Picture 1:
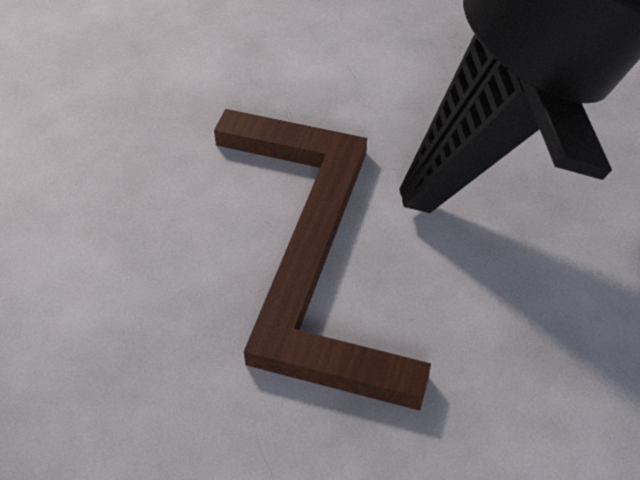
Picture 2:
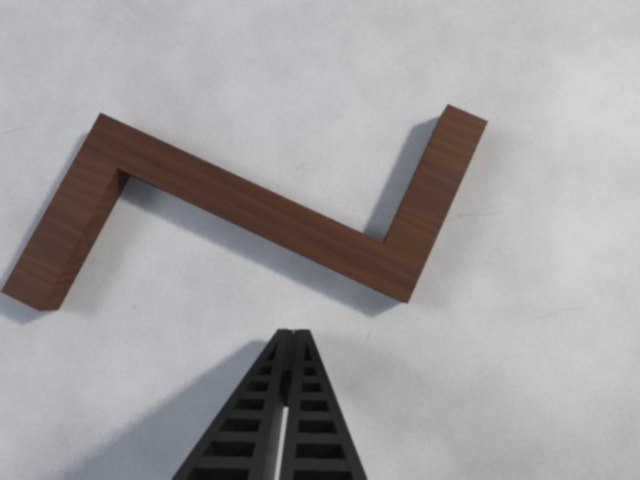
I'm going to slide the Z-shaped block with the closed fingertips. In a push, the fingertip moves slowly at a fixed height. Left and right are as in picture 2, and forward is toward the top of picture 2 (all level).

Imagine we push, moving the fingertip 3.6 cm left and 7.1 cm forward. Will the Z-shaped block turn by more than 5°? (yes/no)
yes
